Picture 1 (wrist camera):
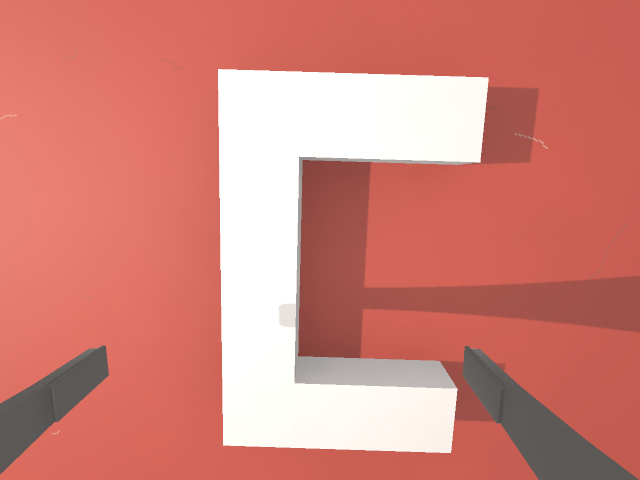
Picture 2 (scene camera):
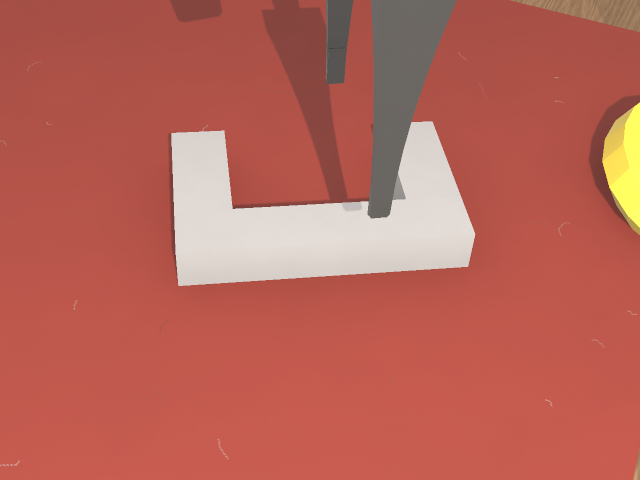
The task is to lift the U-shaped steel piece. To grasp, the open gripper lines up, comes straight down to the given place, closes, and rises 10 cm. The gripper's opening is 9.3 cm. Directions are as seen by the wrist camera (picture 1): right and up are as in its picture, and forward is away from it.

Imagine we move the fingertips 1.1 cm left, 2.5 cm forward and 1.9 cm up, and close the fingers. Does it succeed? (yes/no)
no

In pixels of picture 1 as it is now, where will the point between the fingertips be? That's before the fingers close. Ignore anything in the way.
(259, 277)

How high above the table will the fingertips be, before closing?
2.7 cm

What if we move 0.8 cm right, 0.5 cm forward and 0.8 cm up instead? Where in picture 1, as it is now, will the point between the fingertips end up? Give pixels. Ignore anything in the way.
(314, 324)

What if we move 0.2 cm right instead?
(293, 360)

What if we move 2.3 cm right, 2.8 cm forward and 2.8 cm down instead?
(361, 417)

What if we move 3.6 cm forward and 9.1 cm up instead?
(294, 74)

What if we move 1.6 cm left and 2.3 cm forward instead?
(241, 338)

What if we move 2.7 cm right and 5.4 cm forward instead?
(363, 316)

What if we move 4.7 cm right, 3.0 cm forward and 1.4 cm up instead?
(430, 290)
